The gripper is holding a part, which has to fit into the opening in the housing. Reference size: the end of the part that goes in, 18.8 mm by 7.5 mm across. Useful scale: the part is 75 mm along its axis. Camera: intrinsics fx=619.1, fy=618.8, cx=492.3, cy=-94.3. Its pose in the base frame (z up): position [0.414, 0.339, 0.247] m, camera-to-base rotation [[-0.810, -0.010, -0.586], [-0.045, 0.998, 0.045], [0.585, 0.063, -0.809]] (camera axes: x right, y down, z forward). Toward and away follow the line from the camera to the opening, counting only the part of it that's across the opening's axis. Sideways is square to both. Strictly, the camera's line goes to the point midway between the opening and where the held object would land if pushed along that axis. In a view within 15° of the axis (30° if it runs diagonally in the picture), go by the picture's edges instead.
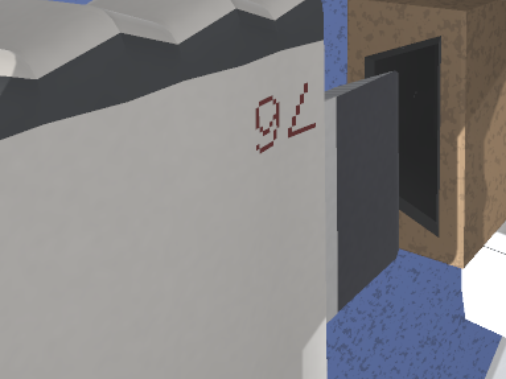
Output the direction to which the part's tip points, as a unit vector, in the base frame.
[-0.88, 0.00, -0.47]
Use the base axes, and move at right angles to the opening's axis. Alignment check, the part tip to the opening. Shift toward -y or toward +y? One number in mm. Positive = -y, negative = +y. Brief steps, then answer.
Move toward the bottom of the picture ≈ -0.6 mm, along [-0.29, 0.79, 0.53]
Move further from the camera ≈ 1.7 mm, along [0.38, 0.61, -0.70]
y: -0.6 × 0.79 + 1.7 × 0.61 = 0.6 mm
Answer: -0.6
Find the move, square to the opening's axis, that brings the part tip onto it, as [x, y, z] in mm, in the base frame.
[0.8, 0.6, -1.5]
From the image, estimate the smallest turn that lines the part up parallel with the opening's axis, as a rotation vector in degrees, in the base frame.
[0, 0, 0]
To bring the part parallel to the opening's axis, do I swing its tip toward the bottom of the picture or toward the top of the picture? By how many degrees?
0 deg
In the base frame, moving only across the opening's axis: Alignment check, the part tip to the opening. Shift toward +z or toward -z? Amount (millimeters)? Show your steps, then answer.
Move toward the bottom of the picture ≈ -0.6 mm, along [-0.29, 0.79, 0.53]
Move further from the camera ≈ 1.7 mm, along [0.38, 0.61, -0.70]
z: -0.6 × 0.53 + 1.7 × -0.7 = -1.5 mm
Answer: 1.5 mm -z
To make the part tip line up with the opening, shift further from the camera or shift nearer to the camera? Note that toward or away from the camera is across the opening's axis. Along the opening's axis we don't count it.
further
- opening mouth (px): [401, 128]
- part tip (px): [369, 154]
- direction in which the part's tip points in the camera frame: [0.44, -0.02, 0.90]
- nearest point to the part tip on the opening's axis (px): [355, 156]
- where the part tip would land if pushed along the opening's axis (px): [413, 127]
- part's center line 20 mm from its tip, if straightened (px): [203, 258]
